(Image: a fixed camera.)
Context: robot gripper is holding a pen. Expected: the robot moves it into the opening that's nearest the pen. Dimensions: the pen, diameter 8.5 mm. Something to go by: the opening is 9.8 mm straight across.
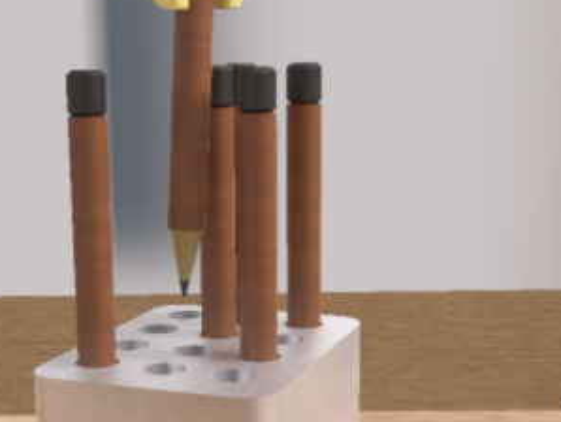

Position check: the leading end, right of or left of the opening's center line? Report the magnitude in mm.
1.7 mm left

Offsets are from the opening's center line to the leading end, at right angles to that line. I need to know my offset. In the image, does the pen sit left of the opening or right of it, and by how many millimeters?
Left of it, 1.7 mm

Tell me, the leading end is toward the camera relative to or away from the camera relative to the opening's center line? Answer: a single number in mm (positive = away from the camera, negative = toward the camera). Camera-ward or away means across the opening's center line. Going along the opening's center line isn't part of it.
-2.7

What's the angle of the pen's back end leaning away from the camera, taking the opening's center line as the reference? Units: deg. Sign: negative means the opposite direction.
2

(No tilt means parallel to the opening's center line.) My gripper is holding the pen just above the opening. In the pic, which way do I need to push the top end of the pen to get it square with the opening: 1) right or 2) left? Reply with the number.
2

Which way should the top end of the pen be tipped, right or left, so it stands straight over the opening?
It should be tipped left.

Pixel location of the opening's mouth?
(192, 350)

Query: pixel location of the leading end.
(184, 296)

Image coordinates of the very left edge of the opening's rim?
(171, 351)

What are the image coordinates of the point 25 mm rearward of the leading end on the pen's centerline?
(187, 185)

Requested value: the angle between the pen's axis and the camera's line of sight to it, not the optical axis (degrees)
80

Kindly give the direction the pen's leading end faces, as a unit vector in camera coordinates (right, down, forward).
[-0.04, 0.98, 0.19]

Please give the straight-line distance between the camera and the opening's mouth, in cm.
27.5 cm

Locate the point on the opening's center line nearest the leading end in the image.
(191, 293)

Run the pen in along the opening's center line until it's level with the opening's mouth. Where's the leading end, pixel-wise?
(185, 353)
